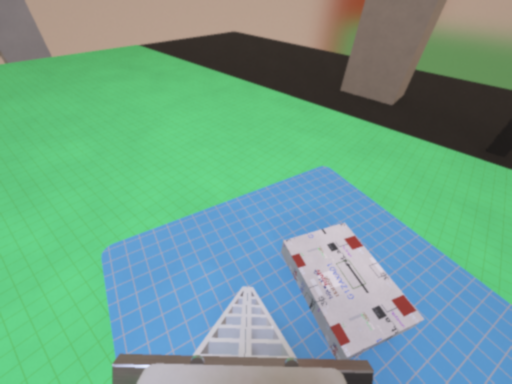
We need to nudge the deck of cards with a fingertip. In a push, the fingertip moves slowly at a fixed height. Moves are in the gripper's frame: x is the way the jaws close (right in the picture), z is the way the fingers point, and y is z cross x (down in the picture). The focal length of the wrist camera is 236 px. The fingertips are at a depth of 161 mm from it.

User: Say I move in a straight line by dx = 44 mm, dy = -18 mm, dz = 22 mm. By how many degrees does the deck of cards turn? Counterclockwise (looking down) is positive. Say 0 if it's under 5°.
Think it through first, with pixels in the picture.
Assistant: The push goes from (247, 289) to (305, 255).
In the picture, it goes mostly right.
The center of mass is at (342, 280).
The push's line passes above the center of mass.
Pushing right, above the center of mass, turns it clockwise.
Answer: -15

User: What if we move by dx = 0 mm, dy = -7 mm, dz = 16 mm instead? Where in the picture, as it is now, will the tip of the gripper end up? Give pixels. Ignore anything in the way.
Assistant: (248, 270)

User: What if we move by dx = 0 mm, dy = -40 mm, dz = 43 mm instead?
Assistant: (250, 220)
